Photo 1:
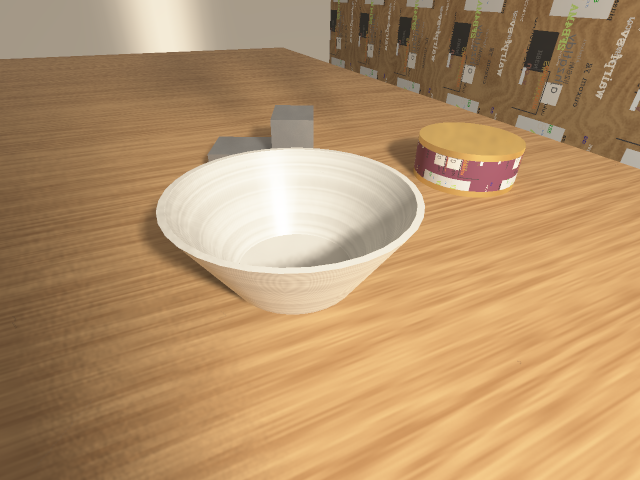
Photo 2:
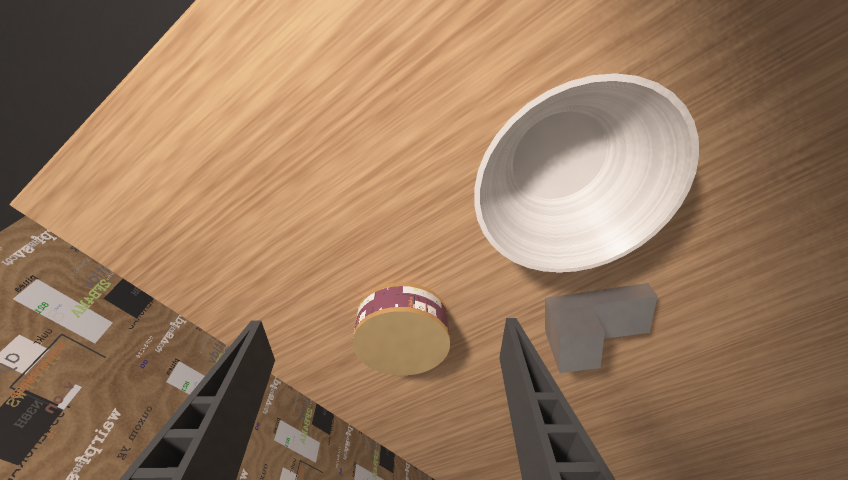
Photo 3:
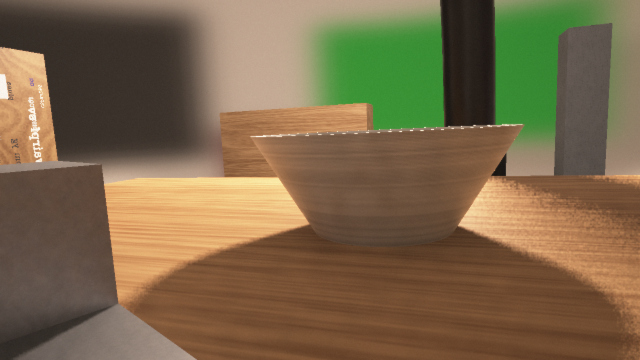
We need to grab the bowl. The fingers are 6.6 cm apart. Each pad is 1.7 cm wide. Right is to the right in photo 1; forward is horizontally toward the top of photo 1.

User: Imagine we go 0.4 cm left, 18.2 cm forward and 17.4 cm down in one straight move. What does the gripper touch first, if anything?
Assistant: The can
